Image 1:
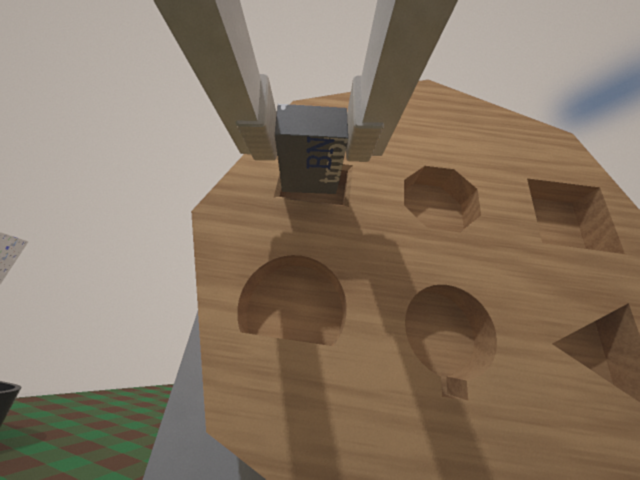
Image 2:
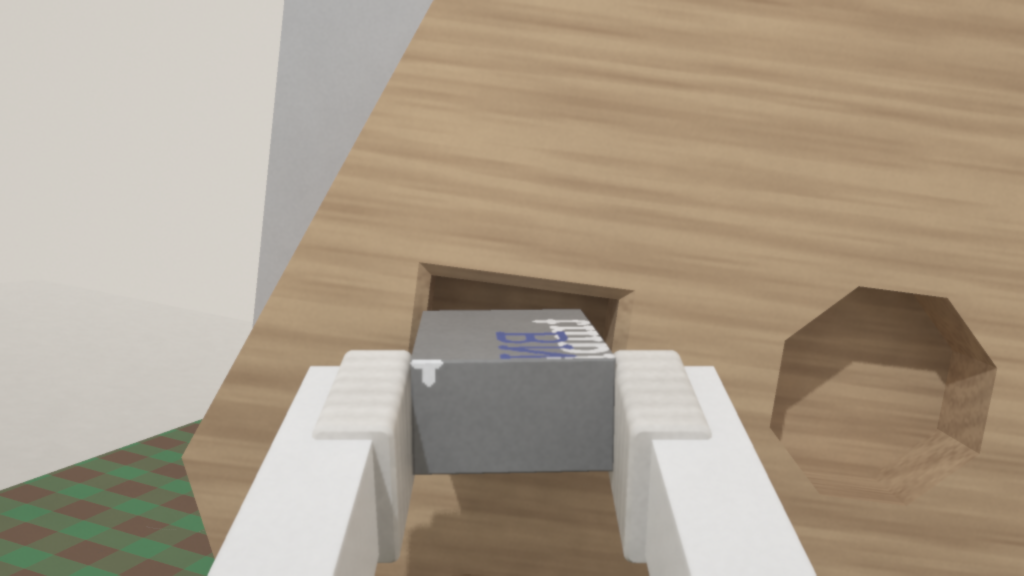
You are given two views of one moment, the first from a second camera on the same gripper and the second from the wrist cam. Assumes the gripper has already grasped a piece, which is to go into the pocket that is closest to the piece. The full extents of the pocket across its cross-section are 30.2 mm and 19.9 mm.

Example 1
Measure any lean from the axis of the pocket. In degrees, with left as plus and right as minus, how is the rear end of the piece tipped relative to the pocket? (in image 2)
-2°
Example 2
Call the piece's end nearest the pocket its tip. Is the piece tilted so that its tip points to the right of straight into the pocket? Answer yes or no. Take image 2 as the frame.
no
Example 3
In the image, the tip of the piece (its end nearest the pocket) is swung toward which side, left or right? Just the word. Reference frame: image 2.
left
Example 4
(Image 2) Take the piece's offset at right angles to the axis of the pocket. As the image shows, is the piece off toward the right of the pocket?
No
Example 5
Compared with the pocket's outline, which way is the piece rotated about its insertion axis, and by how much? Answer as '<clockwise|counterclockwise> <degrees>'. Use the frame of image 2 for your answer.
counterclockwise 8
